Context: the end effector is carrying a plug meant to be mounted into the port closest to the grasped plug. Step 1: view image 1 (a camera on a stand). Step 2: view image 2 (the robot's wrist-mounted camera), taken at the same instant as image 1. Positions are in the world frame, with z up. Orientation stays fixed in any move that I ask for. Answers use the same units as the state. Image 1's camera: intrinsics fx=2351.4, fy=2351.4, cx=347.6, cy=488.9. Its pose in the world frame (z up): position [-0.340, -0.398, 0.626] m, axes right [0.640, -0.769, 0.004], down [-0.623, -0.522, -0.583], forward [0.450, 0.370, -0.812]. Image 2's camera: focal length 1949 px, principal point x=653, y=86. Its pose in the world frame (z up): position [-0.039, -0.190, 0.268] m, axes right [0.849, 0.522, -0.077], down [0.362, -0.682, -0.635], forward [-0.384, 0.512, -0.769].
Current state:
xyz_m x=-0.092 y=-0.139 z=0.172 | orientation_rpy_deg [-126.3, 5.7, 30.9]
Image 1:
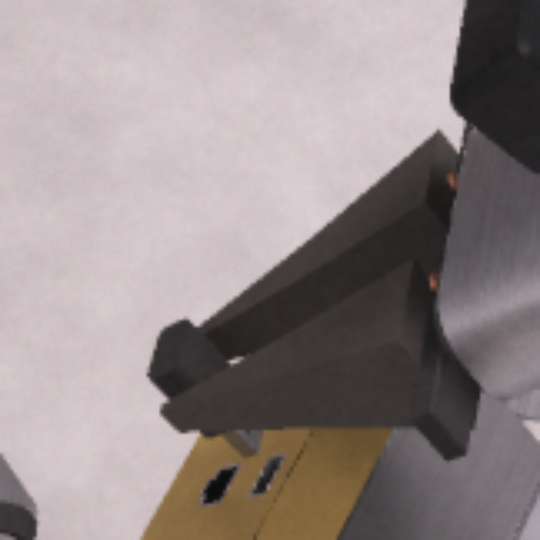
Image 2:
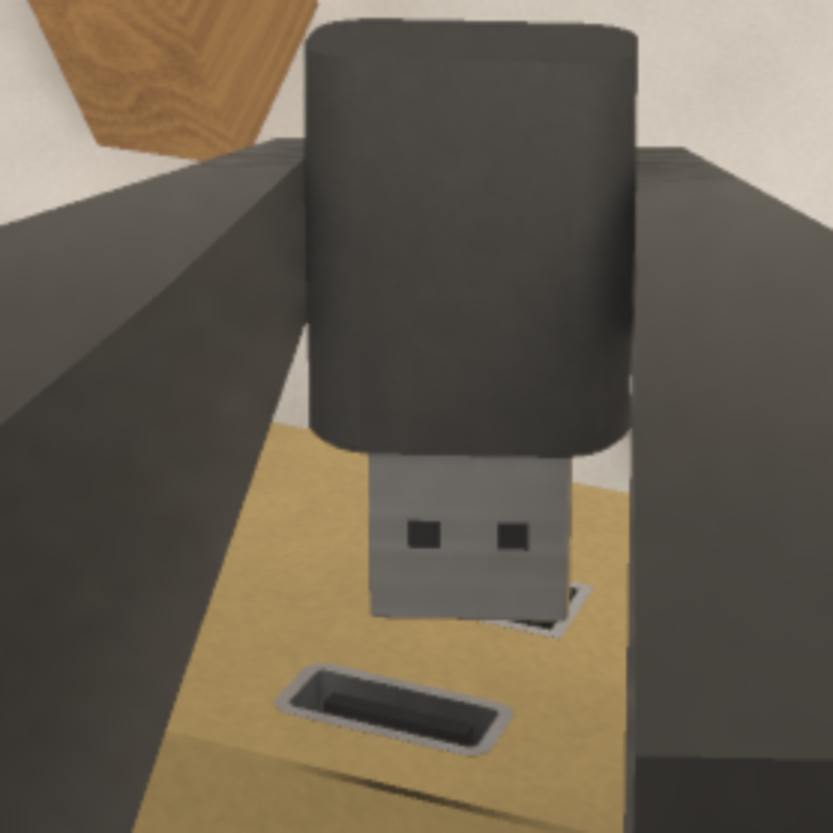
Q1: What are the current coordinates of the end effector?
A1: x=-0.092 y=-0.139 z=0.172
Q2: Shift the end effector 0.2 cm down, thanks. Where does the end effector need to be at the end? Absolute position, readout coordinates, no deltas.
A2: x=-0.092 y=-0.139 z=0.170
